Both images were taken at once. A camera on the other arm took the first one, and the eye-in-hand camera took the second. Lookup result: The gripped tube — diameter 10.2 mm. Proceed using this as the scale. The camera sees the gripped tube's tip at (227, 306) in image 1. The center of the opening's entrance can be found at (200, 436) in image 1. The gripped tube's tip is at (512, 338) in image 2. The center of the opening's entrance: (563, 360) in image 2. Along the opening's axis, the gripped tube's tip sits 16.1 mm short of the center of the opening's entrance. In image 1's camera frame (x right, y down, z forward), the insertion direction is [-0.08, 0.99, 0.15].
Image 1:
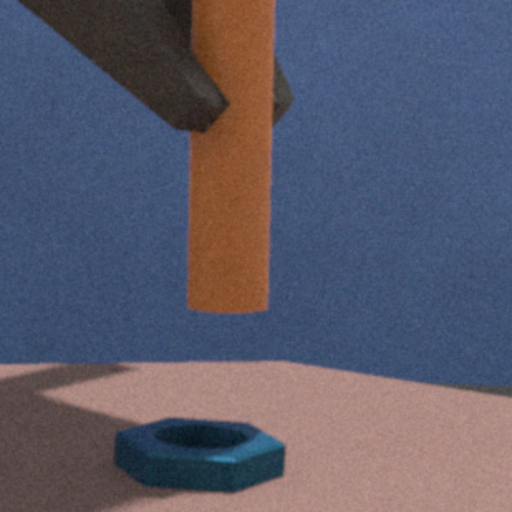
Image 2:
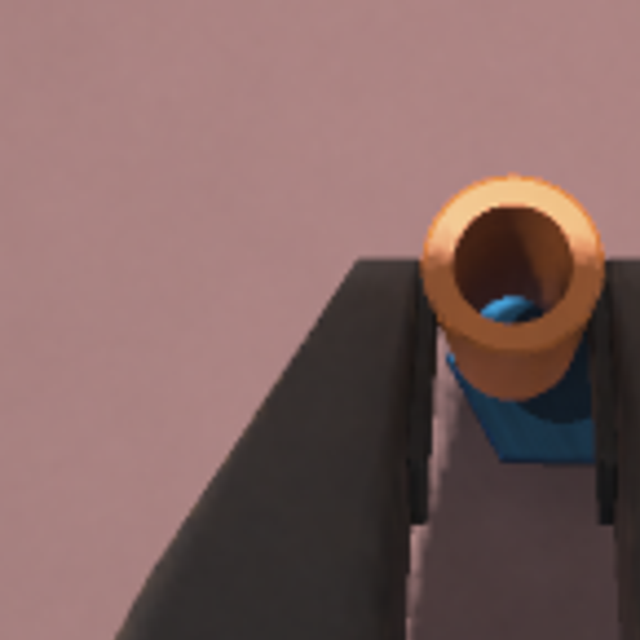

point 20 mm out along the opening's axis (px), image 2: (570, 329)

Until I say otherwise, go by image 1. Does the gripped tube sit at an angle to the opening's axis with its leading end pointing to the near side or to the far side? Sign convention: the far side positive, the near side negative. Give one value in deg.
-1.4

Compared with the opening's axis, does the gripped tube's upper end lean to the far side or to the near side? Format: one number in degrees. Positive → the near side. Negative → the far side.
-1.4

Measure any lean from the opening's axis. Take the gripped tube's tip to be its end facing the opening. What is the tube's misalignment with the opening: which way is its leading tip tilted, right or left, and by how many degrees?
Right, 2.1 degrees
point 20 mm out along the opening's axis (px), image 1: (209, 280)

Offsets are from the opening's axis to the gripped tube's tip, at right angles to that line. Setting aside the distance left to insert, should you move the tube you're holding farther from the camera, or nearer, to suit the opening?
Nearer
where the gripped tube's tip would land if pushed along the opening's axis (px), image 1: (220, 429)
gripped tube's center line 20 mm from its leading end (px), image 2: (512, 312)
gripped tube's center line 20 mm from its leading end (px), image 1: (230, 149)

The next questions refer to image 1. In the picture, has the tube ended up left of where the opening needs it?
No

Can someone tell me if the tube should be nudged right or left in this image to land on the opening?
It should be nudged left.
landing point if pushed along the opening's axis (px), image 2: (512, 362)
